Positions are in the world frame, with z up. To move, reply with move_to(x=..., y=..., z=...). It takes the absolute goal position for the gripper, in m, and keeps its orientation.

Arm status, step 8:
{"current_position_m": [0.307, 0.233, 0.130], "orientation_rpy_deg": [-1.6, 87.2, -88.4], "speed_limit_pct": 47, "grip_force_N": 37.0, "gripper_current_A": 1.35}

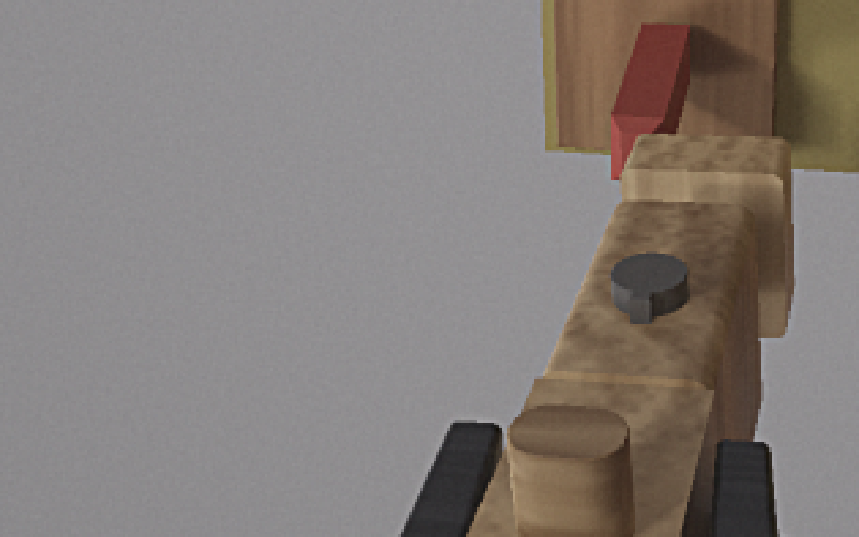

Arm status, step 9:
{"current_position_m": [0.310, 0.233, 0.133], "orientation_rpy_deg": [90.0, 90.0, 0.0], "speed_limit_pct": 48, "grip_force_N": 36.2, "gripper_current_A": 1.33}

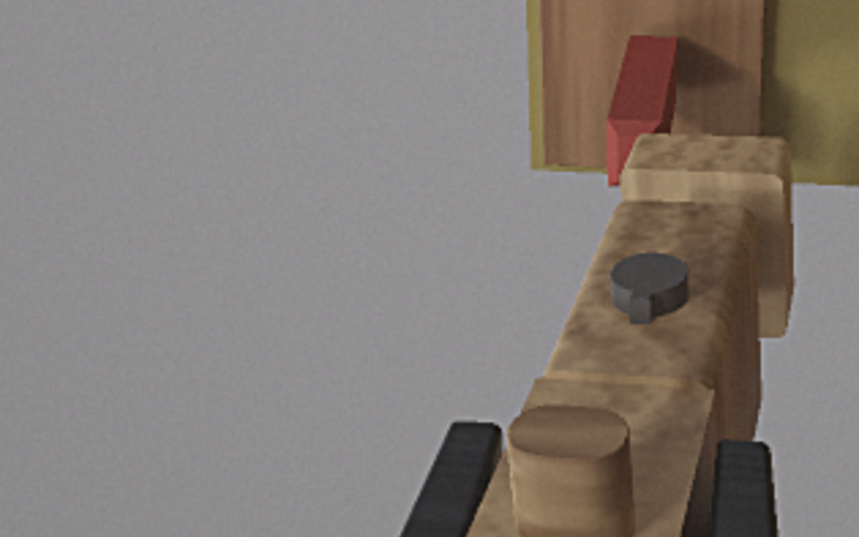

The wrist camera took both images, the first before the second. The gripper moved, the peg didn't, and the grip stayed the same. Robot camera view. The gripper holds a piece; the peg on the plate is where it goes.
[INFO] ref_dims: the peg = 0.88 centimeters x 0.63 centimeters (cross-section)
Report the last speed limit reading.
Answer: 48%
